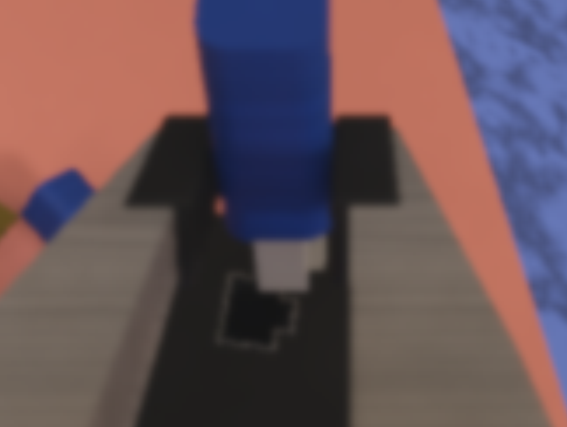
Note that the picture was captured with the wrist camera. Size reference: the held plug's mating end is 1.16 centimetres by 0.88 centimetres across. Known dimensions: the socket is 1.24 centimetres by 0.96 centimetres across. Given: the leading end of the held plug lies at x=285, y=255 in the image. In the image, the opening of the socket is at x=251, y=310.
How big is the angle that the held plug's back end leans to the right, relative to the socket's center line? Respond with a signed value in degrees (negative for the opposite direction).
-7

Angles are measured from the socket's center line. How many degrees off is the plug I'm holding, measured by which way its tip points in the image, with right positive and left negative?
7°

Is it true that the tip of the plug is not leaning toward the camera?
Yes

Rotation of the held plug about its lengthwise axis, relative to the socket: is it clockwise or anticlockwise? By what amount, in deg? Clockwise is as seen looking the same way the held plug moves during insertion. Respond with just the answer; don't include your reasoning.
4° anticlockwise

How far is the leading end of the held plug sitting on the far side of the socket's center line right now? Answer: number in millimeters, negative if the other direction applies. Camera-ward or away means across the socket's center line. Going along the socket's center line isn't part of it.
3.7

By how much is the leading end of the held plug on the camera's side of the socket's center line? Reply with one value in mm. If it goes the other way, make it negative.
-3.7

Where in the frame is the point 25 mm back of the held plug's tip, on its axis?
x=276, y=153

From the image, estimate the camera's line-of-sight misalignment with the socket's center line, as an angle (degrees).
42

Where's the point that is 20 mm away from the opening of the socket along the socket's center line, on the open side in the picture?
x=266, y=209

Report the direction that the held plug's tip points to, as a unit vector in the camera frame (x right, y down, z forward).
[-0.02, 0.59, 0.81]

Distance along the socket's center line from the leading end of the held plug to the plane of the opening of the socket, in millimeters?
8.2 mm

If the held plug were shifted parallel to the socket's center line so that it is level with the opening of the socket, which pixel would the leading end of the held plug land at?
x=279, y=295

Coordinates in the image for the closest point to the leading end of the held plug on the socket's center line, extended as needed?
x=257, y=271

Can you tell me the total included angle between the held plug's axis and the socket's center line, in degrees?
16
